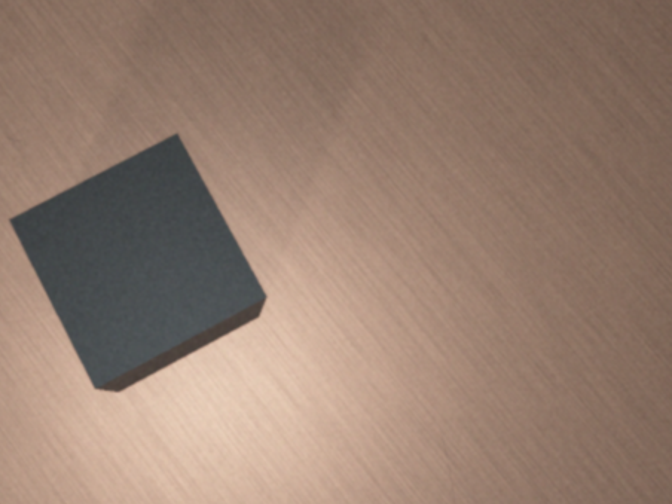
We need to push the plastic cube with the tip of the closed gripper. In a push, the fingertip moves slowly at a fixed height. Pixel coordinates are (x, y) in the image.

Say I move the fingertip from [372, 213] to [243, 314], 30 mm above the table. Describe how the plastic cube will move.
It slides, and turns clockwise by about 20° (seen from above).
